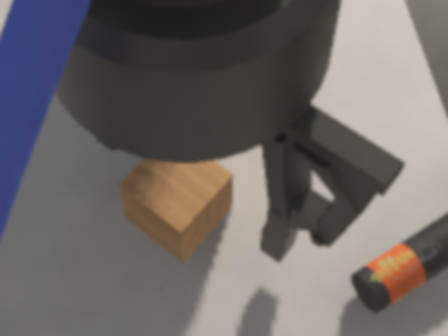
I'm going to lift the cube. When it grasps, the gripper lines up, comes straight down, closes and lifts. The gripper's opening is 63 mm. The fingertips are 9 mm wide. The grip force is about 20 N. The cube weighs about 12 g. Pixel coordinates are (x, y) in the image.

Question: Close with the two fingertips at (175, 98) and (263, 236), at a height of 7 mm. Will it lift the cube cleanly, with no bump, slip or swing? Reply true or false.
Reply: false
